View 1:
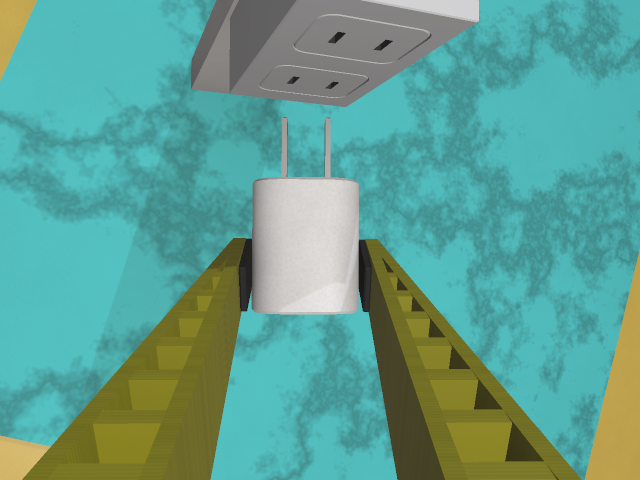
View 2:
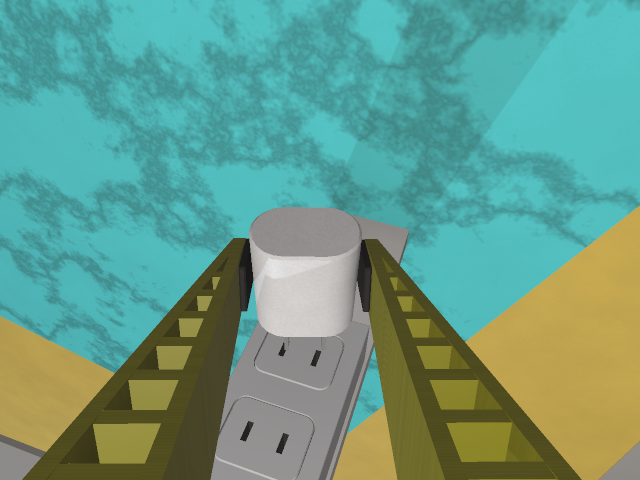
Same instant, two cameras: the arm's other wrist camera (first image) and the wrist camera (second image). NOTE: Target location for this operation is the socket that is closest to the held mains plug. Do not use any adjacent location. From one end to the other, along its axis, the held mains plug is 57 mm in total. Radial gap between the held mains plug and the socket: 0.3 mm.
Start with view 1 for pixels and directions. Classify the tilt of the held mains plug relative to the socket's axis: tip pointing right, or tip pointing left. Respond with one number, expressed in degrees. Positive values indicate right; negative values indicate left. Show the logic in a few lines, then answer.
Tip at (306, 119)
50 mm back along its center line: (305, 287)
If it were straight, that would be at (305, 287)
The difference has a component of 0.0 px right
At about 3.39 px/mm, that's 0.0 / 3.39 = 0.0 mm
Its rear end leans asin(0.0 / 50) = 0° that way
Answer: 0
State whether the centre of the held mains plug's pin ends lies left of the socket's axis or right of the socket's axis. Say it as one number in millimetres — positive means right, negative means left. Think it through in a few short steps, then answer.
Tip at (306, 119), socket at (312, 82)
Gap along the axis ≈ 12.1 mm
Pushed straight in, it lands at (306, 79)
Its miss has a component of 6.3 px left
Scale that way ≈ 3.31 px/mm
Offset = 6.3 / 3.31 = 1.9 mm
Answer: -1.9
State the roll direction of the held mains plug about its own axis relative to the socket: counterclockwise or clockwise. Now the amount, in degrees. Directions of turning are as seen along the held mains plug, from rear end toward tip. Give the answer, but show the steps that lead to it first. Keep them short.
Across its tip, its midline runs from (282, 119) to (330, 119)
Matched to the socket, that would run from (283, 117) to (328, 121)
So it's rolled about 20° counterclockwise
Answer: 20° counterclockwise
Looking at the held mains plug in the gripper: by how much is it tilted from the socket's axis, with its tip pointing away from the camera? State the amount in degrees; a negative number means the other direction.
0
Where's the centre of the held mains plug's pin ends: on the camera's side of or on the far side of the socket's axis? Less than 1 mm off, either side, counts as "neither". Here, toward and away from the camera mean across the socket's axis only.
camera's side
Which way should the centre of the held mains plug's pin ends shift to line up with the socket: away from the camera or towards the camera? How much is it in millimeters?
3.2 mm away
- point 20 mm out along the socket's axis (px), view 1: (312, 147)
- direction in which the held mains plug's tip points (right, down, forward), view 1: [0.00, -1.00, 0.04]
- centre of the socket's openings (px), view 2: (299, 353)
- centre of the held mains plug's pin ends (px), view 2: (305, 342)
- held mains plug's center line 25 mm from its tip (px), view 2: (305, 300)
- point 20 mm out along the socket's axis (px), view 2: (299, 322)
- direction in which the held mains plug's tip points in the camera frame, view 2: [-0.02, 0.68, 0.73]
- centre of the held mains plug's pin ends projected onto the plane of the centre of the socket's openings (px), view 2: (304, 360)
